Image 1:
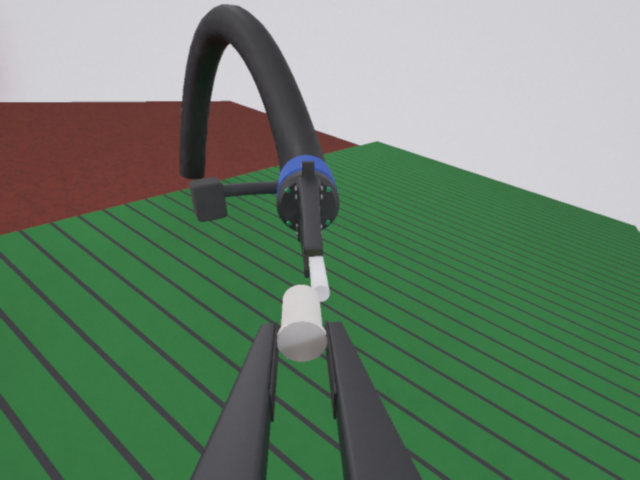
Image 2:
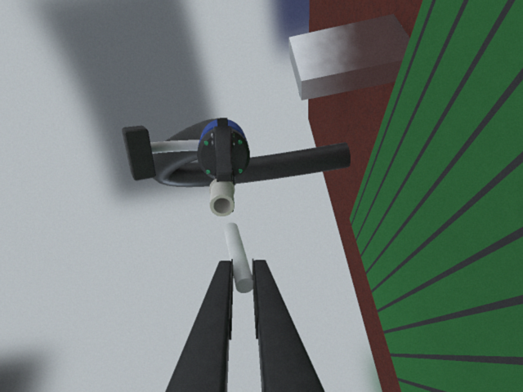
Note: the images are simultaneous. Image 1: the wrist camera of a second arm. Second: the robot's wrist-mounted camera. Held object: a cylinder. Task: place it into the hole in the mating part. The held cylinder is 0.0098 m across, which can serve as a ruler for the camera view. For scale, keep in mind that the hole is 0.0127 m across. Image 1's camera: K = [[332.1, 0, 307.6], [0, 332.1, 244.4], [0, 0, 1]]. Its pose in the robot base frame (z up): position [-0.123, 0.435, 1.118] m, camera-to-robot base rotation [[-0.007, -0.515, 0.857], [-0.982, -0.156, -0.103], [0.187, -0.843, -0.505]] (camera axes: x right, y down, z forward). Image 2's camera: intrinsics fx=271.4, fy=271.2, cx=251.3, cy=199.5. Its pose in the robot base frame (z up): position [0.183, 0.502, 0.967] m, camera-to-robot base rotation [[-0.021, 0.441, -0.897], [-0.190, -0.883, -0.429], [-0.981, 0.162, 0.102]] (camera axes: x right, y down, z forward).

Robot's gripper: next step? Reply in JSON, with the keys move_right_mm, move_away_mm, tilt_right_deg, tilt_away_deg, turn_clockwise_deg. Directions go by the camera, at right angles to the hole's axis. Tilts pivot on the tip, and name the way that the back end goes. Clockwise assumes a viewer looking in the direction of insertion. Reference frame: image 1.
{"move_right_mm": -10.6, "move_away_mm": -6.3, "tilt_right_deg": 0, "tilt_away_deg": -5, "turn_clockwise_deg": 0}

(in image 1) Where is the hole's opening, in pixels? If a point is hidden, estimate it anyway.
x=301, y=300

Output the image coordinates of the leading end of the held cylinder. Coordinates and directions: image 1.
x=320, y=293

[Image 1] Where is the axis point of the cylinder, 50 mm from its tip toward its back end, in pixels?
x=316, y=260

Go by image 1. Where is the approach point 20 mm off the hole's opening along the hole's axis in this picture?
x=300, y=280

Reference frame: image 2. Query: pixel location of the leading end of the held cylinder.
x=231, y=228

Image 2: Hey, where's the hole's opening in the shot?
x=222, y=205

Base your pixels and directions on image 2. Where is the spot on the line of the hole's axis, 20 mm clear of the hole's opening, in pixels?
x=222, y=218

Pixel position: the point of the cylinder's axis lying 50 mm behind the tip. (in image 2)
x=242, y=275

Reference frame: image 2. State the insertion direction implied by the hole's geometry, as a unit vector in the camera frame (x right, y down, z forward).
[-0.10, -0.42, 0.90]

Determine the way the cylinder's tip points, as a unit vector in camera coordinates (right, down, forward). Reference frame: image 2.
[-0.19, -0.41, 0.89]

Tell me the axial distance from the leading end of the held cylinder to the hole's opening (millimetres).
15 mm

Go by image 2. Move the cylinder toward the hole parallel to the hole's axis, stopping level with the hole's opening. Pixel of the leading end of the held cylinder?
x=230, y=218

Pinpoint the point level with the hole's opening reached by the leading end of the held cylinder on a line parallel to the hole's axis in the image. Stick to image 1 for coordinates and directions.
x=322, y=308
